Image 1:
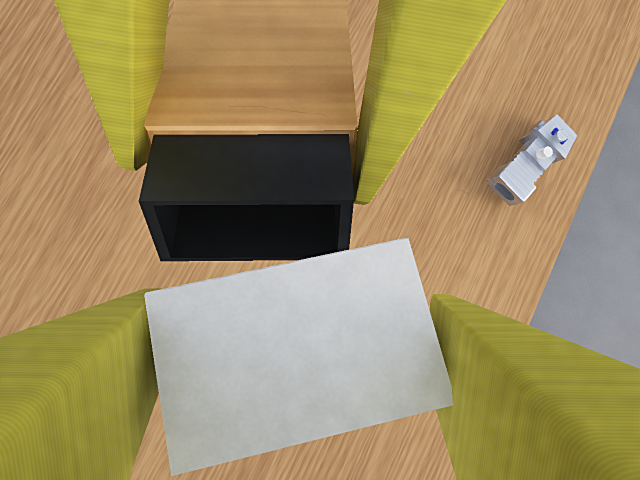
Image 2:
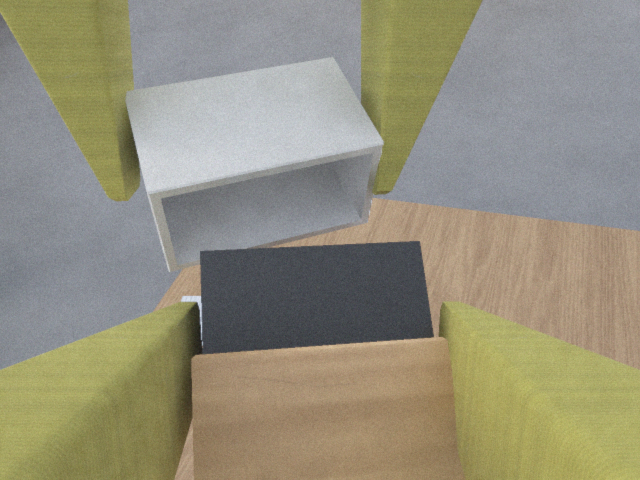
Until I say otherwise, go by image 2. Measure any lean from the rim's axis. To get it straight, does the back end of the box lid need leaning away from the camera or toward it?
Toward the camera
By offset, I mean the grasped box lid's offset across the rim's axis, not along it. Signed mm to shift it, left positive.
-6 mm
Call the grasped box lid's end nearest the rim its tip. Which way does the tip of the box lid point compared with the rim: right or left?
Right
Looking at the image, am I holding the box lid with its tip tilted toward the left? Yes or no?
No
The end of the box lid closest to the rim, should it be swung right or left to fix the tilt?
It should be swung left.
